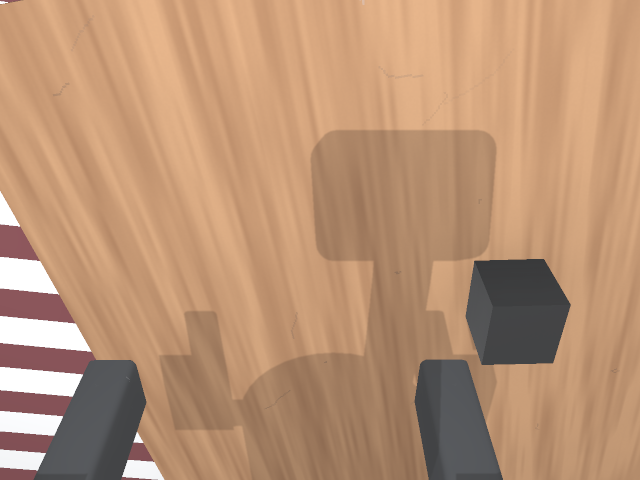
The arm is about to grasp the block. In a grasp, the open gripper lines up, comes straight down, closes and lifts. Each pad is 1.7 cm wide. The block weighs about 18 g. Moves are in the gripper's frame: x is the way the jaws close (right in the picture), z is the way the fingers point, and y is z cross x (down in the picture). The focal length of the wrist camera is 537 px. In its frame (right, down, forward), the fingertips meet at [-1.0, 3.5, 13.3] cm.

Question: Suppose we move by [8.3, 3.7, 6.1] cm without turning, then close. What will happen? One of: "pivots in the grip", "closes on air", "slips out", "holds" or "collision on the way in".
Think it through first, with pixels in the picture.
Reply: Open fingertips: [422, 321] and [600, 321]
Their height above the table: 1.4 cm
Way in: clear.
The fingers overlap it by 1.2 cm from their tips.
Width at the pads: 2.6 cm
Once gripped, the pads press on it head-on.
Weight: about 18 g
Center of mass: [513, 311], 0.4 cm horizontally from the middle of where it's gripped
The pads can hold that.
Answer: holds

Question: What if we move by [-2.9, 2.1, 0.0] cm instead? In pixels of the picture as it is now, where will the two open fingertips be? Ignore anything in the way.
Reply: [51, 433] and [302, 433]

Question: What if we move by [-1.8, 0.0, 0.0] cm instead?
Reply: [72, 380] and [346, 380]

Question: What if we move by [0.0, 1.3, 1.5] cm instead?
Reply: [164, 371] and [404, 371]
